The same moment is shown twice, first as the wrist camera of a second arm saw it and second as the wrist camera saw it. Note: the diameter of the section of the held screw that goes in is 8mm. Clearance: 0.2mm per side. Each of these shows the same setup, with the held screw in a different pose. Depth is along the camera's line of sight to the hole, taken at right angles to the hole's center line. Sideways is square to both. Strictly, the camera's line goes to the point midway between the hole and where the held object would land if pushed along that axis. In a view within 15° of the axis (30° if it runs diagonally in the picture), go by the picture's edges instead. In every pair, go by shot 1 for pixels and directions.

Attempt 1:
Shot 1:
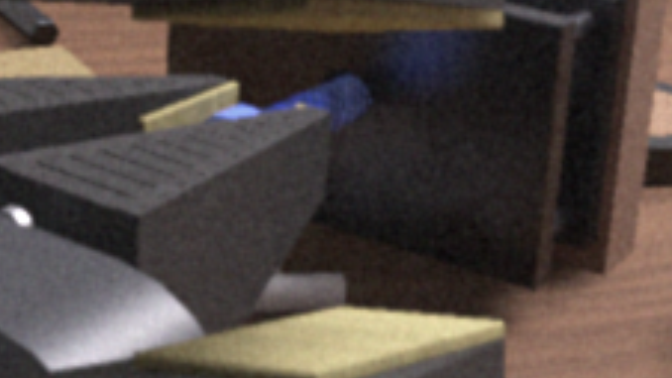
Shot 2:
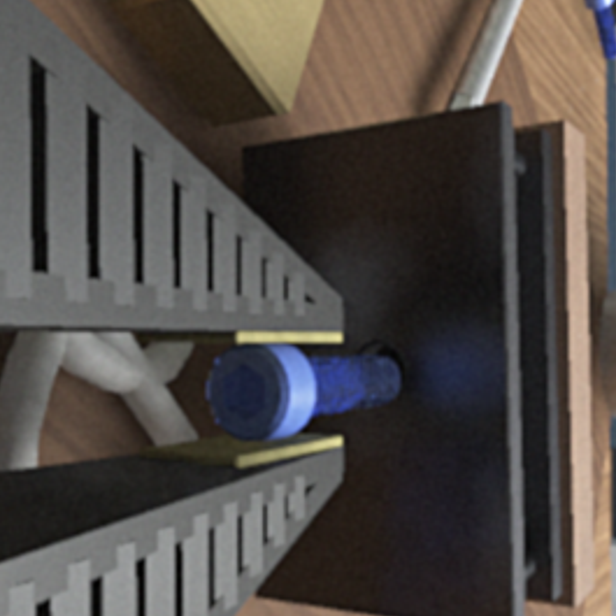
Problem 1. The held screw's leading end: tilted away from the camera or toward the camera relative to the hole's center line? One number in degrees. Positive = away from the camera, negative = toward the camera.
0

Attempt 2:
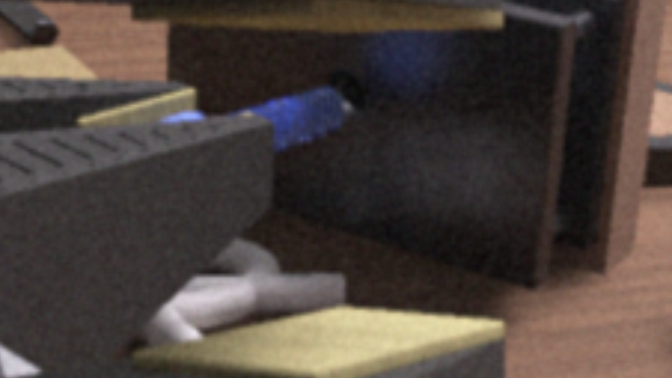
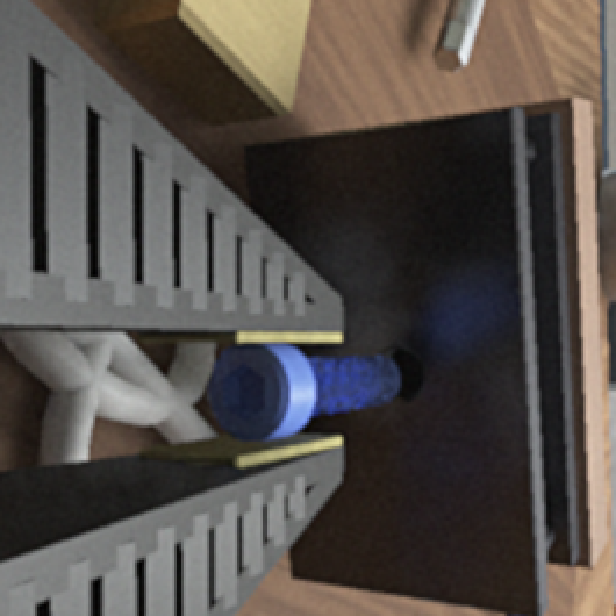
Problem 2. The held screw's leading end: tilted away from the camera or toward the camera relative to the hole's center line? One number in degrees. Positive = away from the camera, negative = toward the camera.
-9

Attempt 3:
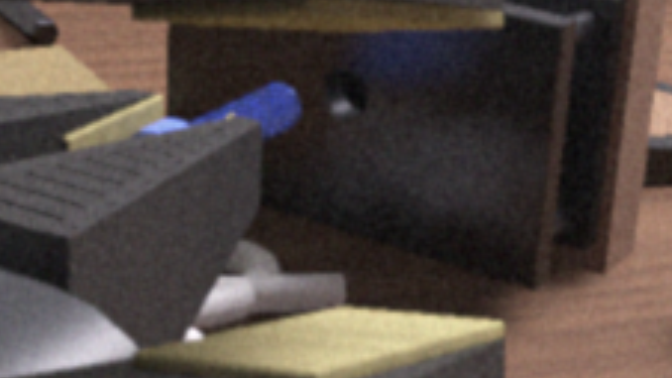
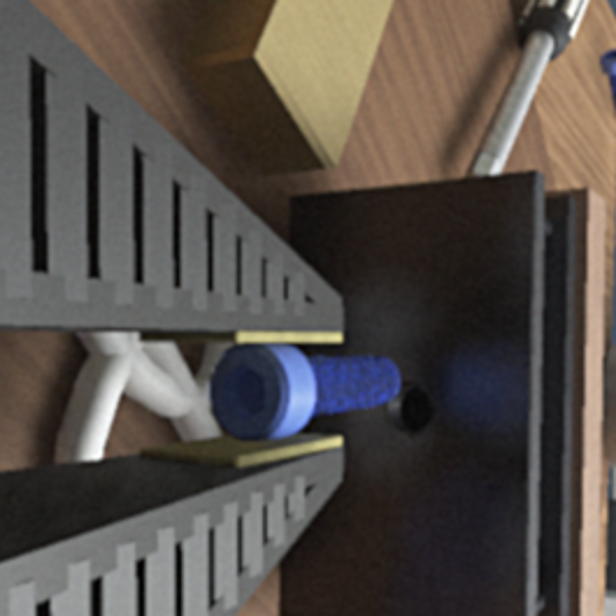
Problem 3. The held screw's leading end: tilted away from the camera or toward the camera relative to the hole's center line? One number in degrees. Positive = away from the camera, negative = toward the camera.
3

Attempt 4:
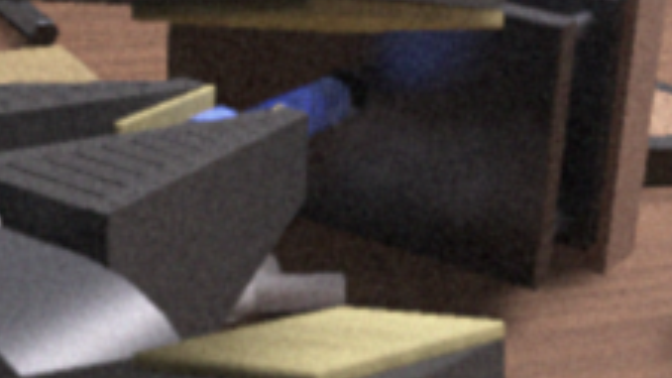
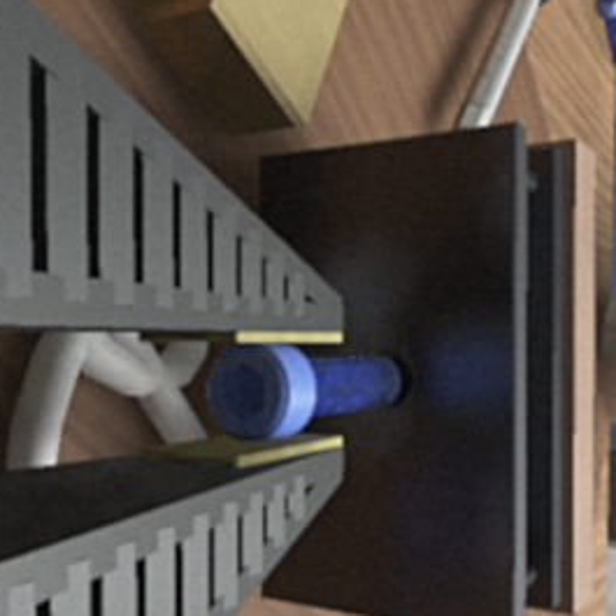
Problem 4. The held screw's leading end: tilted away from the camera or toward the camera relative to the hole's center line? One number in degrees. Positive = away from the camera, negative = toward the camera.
0

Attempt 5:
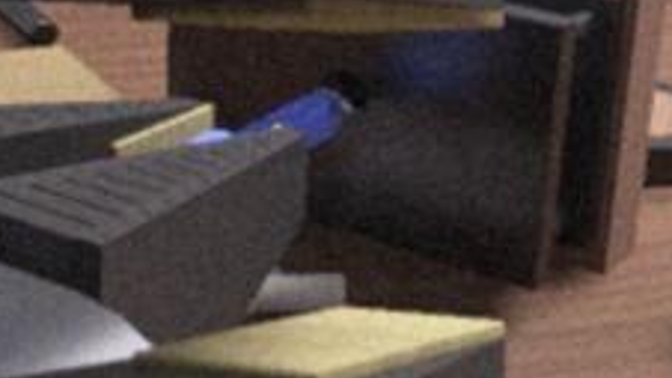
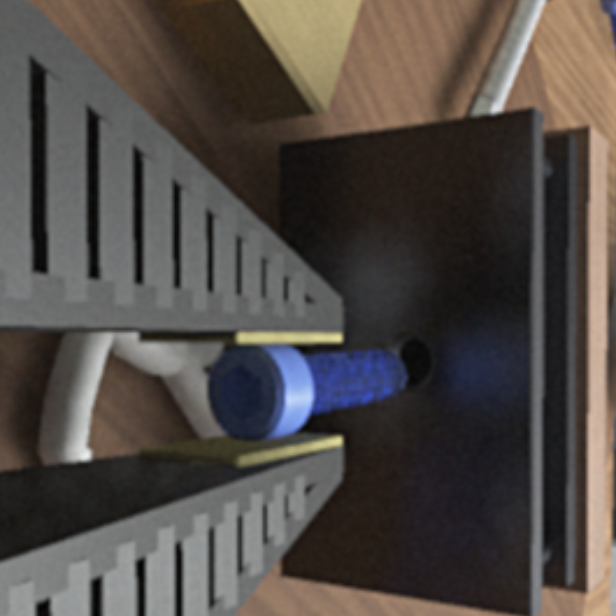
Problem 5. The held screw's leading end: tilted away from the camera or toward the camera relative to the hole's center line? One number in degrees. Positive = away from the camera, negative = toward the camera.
0

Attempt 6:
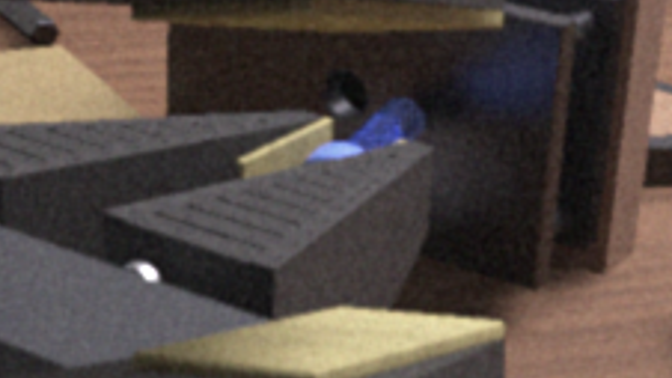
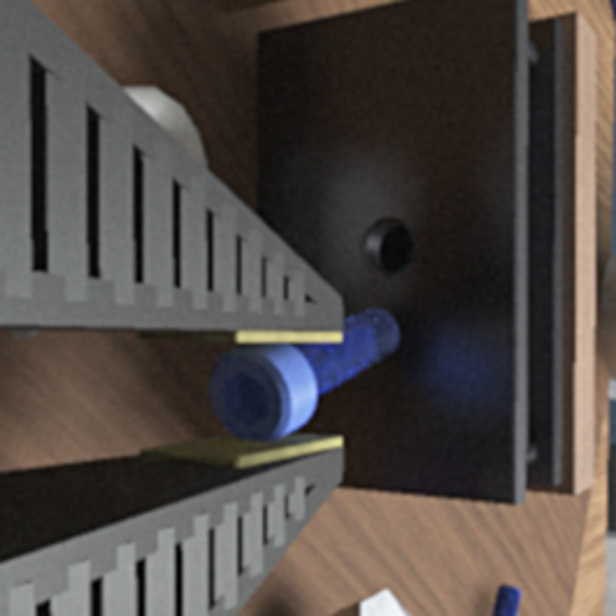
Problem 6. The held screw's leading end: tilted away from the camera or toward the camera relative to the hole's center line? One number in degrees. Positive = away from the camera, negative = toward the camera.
11
